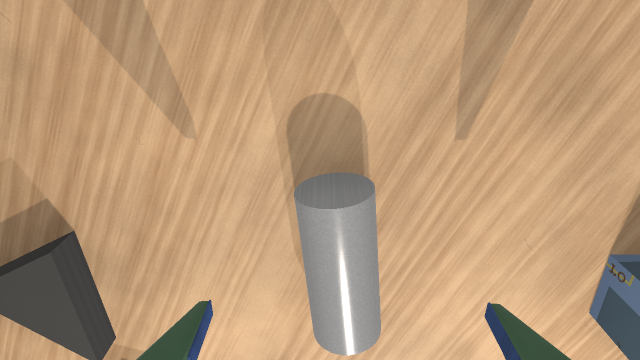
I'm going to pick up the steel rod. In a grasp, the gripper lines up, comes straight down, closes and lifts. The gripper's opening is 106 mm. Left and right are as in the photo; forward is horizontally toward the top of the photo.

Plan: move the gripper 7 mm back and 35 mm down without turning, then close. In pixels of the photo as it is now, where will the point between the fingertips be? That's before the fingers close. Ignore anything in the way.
(344, 267)

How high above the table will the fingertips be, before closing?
17 mm

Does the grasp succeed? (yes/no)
yes
